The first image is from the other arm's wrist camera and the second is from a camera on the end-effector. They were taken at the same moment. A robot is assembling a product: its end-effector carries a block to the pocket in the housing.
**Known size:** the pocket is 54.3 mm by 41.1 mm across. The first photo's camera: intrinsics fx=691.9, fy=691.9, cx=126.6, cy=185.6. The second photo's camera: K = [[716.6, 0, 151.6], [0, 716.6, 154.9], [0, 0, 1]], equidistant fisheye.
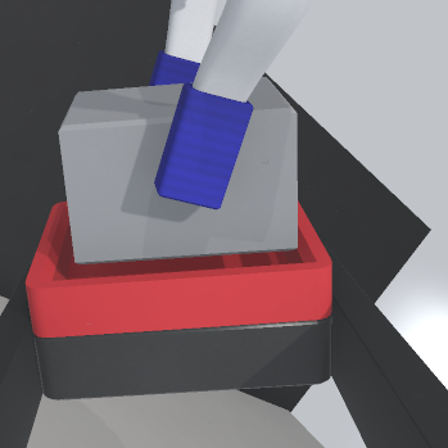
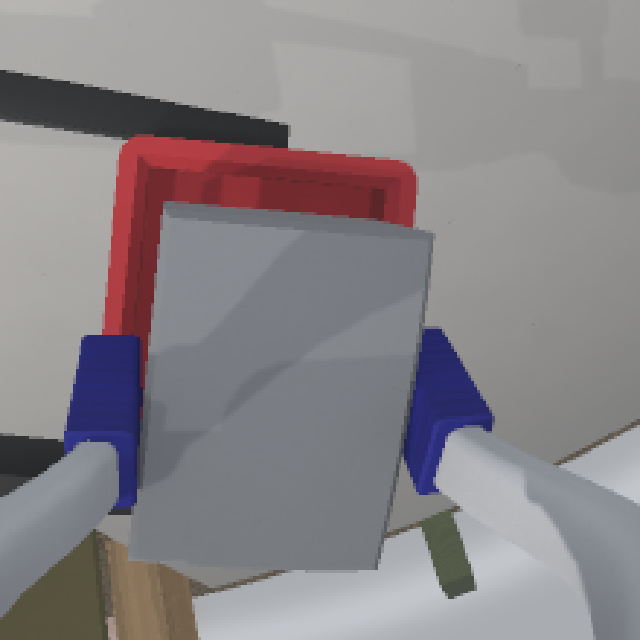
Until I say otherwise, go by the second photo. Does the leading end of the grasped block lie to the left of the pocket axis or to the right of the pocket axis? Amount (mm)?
left, 0.3 mm

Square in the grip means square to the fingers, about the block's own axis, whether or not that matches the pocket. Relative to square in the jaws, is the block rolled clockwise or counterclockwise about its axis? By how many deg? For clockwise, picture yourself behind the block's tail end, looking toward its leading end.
clockwise, 5.6°

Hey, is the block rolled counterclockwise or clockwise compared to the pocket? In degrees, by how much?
0.0°

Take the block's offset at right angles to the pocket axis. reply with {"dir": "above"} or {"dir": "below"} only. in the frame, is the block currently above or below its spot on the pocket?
{"dir": "below"}

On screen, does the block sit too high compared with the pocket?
No
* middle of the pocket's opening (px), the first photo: (173,229)
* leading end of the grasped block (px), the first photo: (182,227)
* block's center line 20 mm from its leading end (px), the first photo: (176,148)
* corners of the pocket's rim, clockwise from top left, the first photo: (70,207), (272,191), (305,258), (49,276)
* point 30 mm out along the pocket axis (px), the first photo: (163,107)
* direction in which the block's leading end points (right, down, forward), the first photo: [0.09, 0.94, 0.33]
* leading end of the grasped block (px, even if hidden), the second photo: (253,351)
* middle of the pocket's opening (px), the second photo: (254,338)
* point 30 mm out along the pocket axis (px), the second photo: (282,389)
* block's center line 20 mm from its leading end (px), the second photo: (269,385)
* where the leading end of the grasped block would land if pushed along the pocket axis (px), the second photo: (253,351)
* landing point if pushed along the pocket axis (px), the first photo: (182,229)

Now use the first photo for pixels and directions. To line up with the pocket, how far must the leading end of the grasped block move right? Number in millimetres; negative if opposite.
-2.2
